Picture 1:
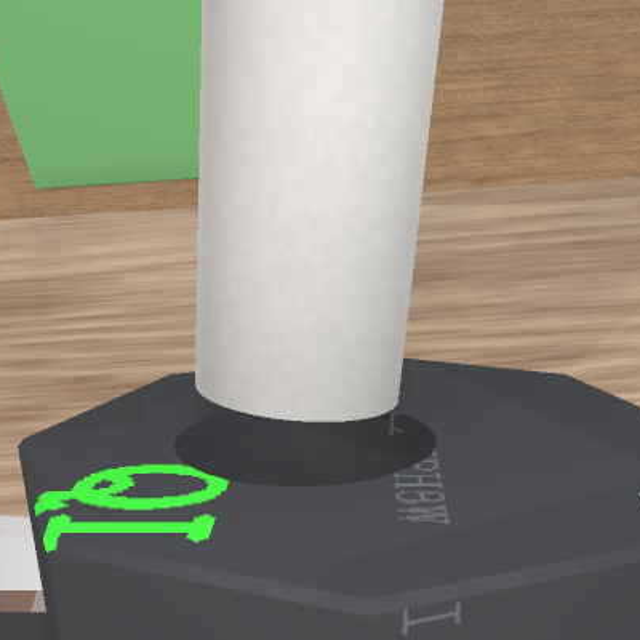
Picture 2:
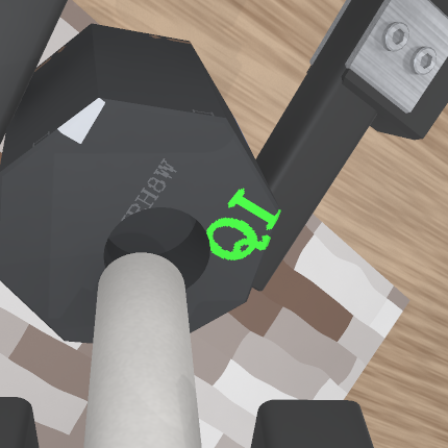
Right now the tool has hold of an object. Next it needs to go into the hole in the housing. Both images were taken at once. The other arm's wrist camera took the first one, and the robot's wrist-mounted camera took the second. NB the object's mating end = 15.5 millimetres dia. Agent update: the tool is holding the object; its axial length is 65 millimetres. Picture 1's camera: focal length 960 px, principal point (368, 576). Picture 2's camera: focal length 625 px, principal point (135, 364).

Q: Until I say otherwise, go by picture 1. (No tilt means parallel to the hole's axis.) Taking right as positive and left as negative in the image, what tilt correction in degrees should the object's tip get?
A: 6°
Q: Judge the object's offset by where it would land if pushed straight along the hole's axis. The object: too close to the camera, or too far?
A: Too far
